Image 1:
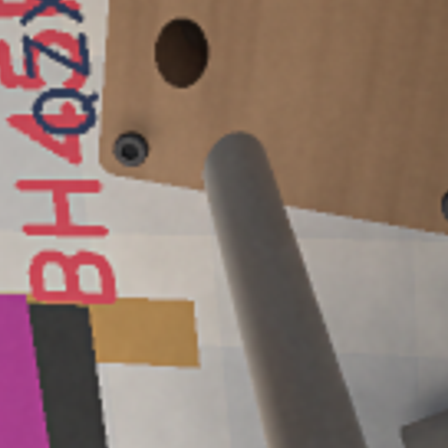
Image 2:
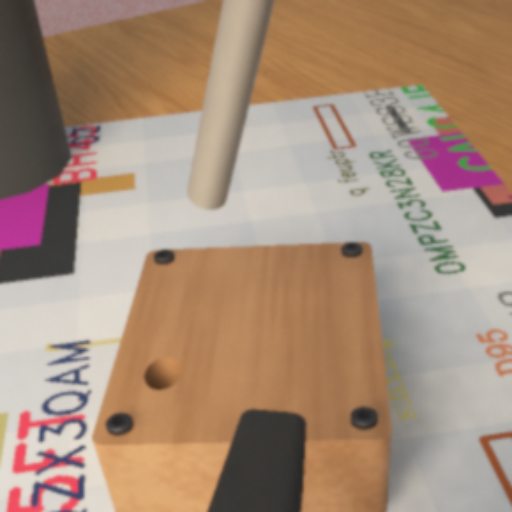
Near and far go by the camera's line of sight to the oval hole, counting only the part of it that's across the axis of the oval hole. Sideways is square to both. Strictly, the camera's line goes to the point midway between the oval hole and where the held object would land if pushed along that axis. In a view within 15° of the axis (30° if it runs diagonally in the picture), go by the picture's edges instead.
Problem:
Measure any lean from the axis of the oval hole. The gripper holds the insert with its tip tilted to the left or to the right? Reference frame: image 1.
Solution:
The tip is tilted to the left.

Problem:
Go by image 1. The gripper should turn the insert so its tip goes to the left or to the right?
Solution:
So the tip goes to the right.

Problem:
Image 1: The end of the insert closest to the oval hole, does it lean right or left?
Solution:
It leans left.

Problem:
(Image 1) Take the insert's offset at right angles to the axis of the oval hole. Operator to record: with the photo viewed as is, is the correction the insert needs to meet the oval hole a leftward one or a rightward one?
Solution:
Leftward

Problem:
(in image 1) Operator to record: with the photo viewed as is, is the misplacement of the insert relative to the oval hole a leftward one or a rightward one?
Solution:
Rightward

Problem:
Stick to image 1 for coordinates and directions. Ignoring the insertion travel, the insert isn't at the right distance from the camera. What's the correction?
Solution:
Move it farther from the camera.

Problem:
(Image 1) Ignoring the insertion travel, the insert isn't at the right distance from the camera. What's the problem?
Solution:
It's too close to the camera.
